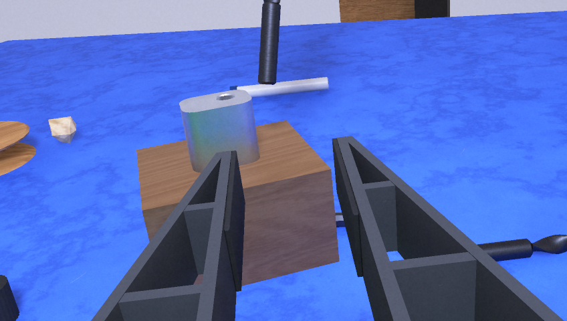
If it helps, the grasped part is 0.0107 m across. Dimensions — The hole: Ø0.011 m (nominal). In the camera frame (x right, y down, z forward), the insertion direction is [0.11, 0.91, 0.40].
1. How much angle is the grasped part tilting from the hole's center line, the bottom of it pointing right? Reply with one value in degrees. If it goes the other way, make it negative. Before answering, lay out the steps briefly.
Bottom at (266, 84)
30 mm back along its center line: (270, 32)
If it were straight, that would be at (260, 32)
The difference has a component of 10.5 px right
At about 1.74 px/mm, that's 10.5 / 1.74 = 6.0 mm
Its rear end leans asin(6.0 / 30) = 12° that way, so its bottom points left
=> -12

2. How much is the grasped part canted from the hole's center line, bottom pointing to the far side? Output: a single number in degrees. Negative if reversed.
-18
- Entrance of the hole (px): (225, 96)
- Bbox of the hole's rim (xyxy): [216, 94, 234, 99]
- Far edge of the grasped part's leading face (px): (266, 84)
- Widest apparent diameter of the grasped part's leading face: 15 px
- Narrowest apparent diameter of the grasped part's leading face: 1 px
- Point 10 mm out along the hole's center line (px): (222, 80)
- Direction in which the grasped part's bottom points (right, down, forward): [-0.06, 0.99, 0.09]
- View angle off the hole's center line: 74 degrees
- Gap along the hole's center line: 4.6 mm
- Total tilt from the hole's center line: 21 degrees
